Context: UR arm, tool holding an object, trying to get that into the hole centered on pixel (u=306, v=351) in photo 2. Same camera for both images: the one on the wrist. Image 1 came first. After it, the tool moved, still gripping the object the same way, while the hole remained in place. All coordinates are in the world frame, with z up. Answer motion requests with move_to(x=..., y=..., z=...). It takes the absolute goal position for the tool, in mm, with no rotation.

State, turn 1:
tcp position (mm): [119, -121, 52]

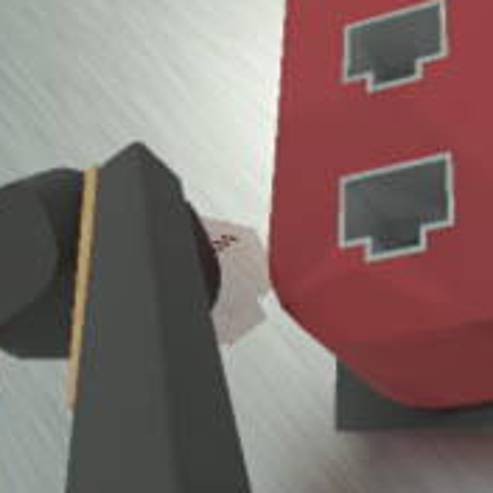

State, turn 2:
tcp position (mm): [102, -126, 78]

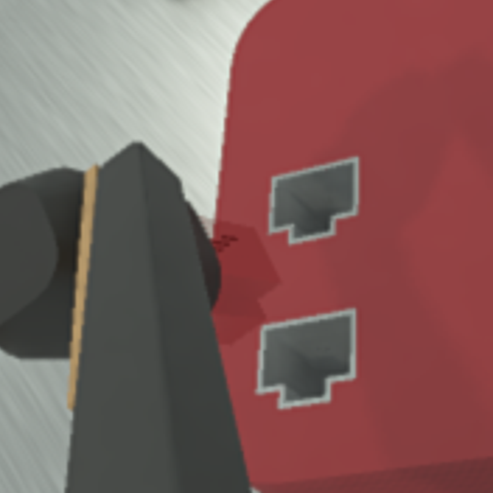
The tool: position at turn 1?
[119, -121, 52]
